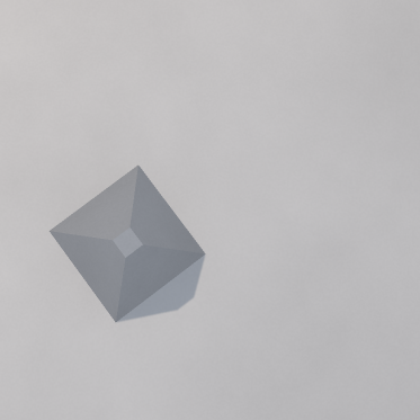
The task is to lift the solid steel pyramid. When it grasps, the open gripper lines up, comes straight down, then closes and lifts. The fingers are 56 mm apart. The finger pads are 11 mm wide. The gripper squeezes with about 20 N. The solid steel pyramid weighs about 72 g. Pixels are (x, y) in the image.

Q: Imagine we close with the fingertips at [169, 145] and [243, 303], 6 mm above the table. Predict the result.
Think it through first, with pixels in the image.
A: Way in: clear.
Between the pads: nothing. They close 4 mm short of it.
Answer: The fingers miss it, and close on air.
